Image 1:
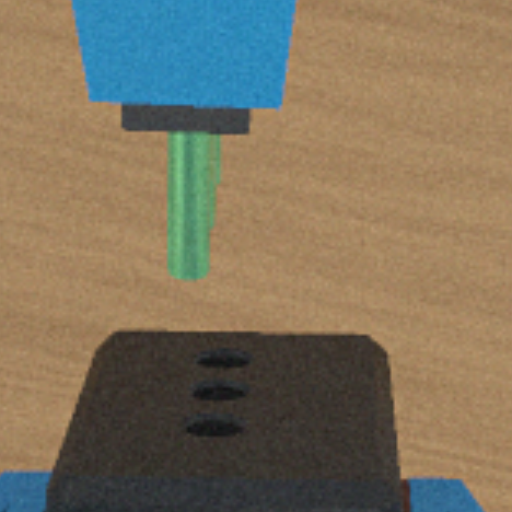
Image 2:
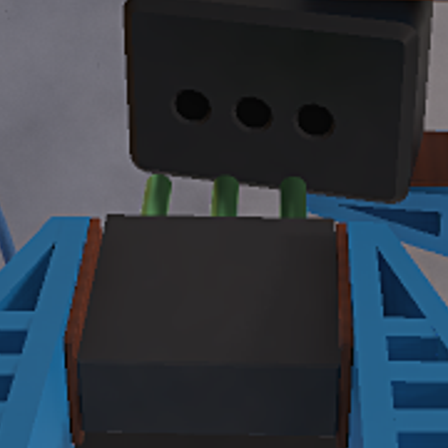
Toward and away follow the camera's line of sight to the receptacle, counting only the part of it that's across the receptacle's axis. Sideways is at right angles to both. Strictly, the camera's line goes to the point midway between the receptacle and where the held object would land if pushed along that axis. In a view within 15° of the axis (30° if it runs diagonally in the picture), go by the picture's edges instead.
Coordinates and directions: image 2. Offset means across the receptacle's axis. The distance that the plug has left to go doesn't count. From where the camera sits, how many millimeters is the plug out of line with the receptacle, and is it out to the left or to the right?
1 mm, to the right
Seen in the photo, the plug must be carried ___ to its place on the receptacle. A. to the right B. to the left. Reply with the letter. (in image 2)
B
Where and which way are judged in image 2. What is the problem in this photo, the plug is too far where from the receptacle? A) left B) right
B
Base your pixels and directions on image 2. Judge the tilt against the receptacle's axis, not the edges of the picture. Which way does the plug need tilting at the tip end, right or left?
Right
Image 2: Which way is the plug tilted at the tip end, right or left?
Left
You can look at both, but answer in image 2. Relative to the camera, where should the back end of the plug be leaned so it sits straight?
Away from the camera
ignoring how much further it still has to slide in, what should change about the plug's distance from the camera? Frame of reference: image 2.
make it closer
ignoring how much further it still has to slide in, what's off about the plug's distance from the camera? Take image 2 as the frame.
it's too far
